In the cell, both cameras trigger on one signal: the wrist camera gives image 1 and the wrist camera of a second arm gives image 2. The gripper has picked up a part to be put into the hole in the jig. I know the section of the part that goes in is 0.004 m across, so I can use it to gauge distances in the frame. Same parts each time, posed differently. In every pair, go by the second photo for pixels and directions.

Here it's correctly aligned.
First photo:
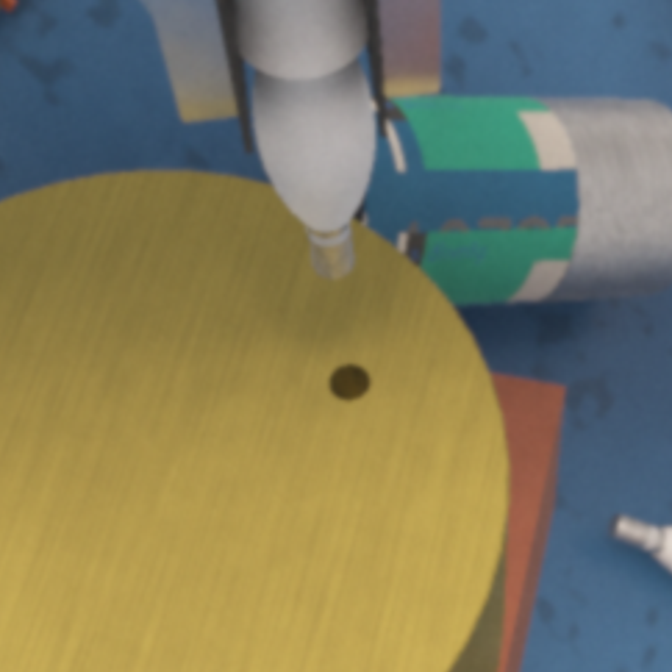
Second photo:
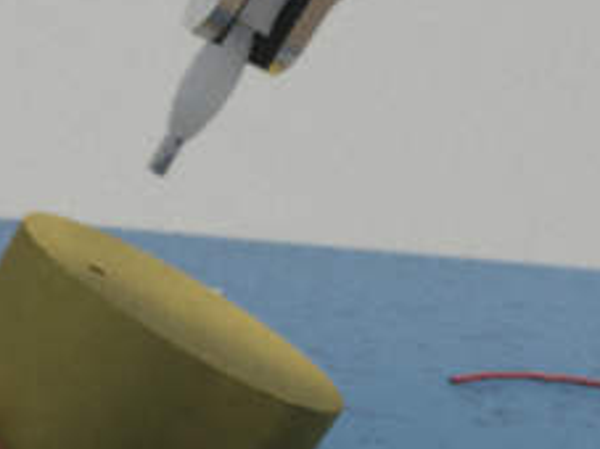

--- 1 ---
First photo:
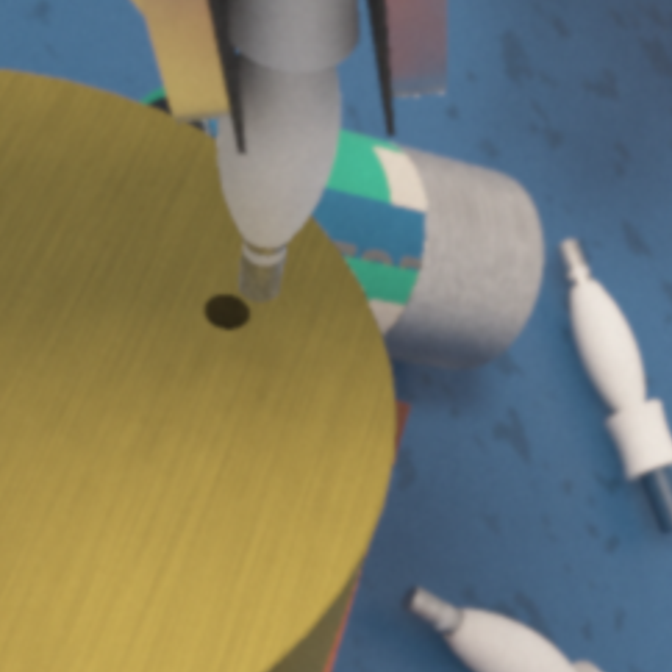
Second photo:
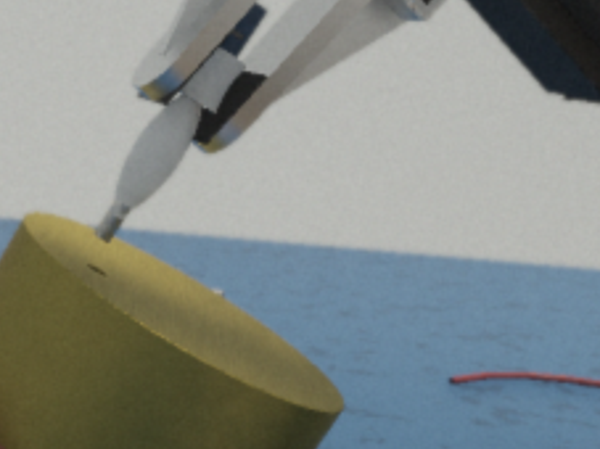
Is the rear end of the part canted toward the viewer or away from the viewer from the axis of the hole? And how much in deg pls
3.0 degrees away

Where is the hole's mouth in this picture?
(97, 270)

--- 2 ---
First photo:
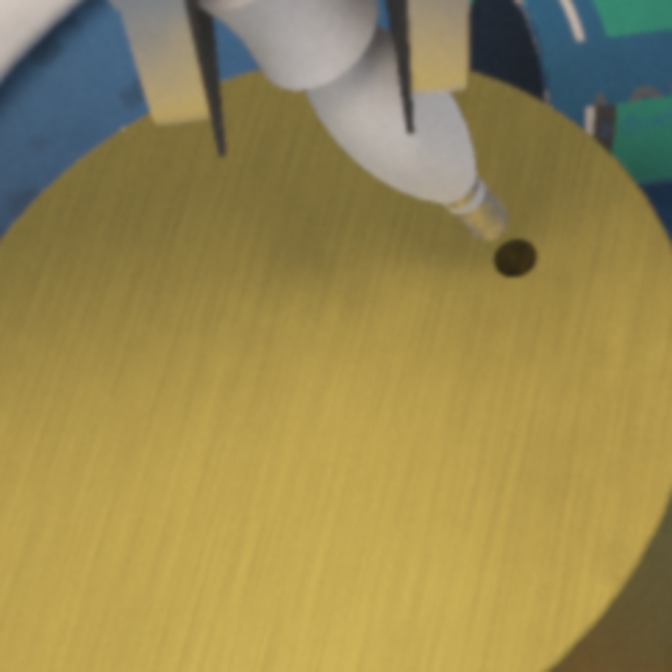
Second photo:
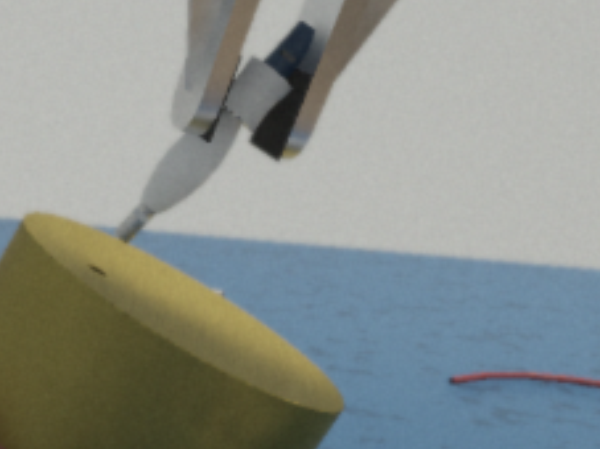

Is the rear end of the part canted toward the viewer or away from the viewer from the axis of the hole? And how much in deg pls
5.3 degrees away

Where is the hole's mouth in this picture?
(97, 270)

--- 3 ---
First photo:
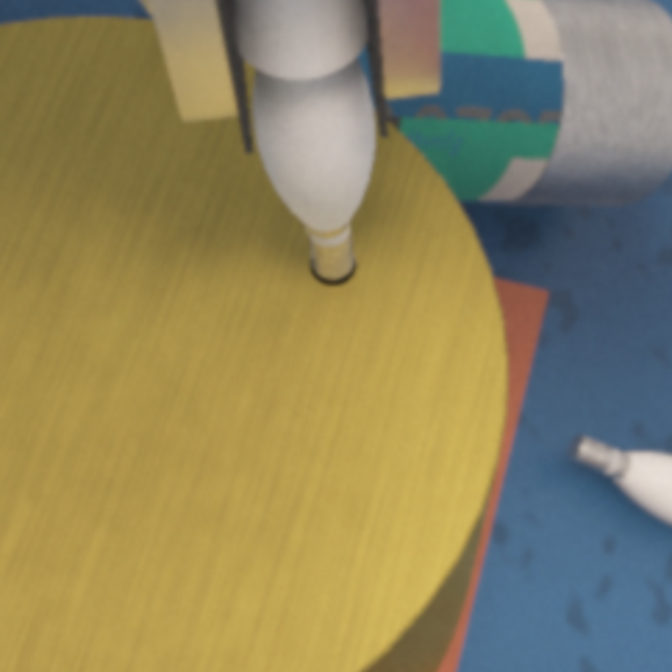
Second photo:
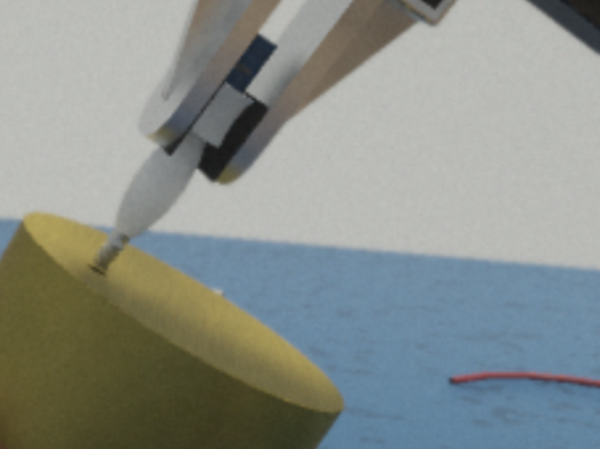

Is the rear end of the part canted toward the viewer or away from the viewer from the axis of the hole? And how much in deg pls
1.3 degrees toward

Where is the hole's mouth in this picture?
(97, 270)
